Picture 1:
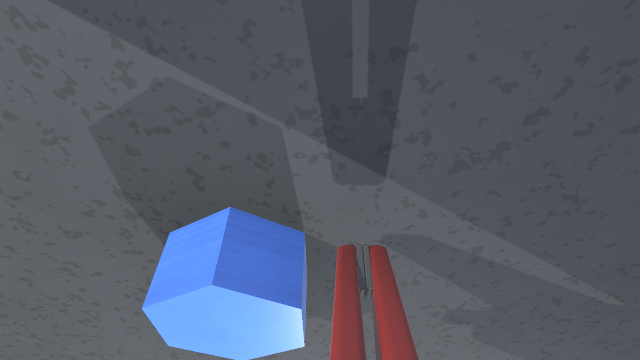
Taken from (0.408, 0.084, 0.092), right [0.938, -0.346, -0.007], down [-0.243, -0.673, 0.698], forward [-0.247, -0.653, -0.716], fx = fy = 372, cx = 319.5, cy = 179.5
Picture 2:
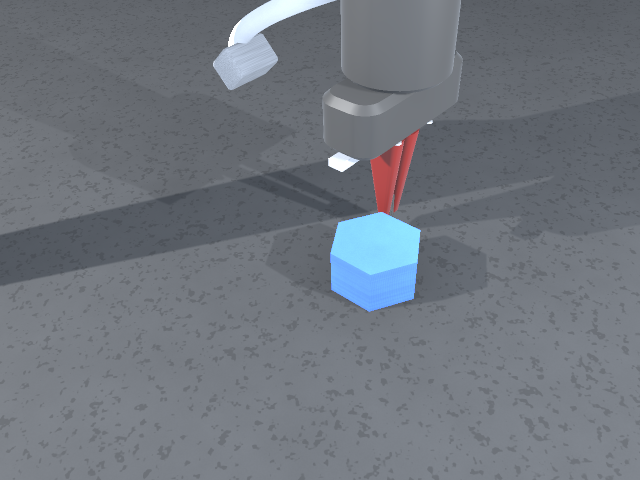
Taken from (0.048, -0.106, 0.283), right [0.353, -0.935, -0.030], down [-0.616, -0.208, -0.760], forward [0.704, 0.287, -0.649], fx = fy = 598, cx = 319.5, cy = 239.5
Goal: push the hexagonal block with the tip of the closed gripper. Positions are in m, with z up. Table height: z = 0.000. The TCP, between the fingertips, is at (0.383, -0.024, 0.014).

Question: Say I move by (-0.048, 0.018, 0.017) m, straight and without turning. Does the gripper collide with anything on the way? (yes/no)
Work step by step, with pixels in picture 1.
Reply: Path of the gripper's tip: (361, 248) to (208, 292)
Height above the table: 0.014 m to 0.031 m
After 0.022 m, a finger hits the hexagonal block at (274, 302).
Answer: yes
